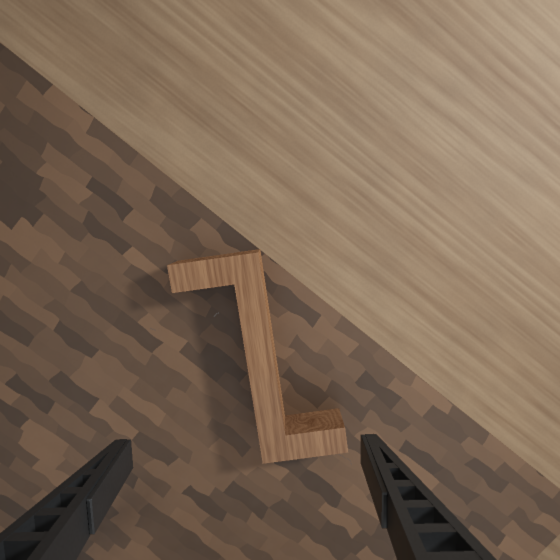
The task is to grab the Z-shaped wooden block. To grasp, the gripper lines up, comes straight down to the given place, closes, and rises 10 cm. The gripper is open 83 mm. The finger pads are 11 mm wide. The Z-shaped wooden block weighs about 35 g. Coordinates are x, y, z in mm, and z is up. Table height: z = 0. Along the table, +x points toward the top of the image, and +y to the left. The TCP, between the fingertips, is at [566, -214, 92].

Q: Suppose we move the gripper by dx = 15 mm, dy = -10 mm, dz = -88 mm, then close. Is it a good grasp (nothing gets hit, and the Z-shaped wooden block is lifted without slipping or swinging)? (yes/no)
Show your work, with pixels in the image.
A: Open fingertips: [201, 344] and [350, 341]
Their height above the table: 4 mm
Way in: clear.
The fingers overlap it by 20 mm from their tips.
Width at the pads: 14 mm
Once gripped, the pads press on it head-on.
Weight: about 35 g
Center of mass: [261, 354], 4 mm horizontally from the middle of where it's gripped
The pads can hold that.
Answer: yes

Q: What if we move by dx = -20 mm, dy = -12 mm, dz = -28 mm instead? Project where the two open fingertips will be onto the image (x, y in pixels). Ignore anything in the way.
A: [183, 461] and [374, 457]

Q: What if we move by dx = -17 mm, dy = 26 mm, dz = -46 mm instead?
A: [112, 435] and [287, 431]

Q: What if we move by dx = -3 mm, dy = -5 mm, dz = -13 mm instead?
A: [155, 443] and [365, 438]
